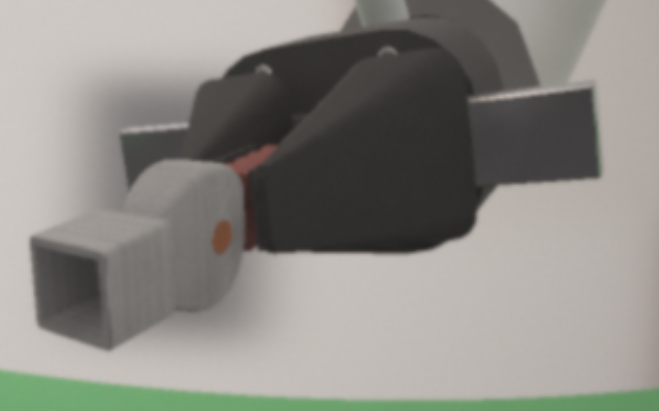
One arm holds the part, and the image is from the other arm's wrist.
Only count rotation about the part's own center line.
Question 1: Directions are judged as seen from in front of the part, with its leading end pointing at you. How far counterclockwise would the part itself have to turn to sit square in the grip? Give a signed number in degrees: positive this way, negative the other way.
6
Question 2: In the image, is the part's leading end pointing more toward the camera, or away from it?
Toward
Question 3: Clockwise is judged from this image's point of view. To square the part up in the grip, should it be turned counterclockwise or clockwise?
Counterclockwise
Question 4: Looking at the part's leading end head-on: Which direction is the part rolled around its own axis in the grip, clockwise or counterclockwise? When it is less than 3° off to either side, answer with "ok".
Clockwise
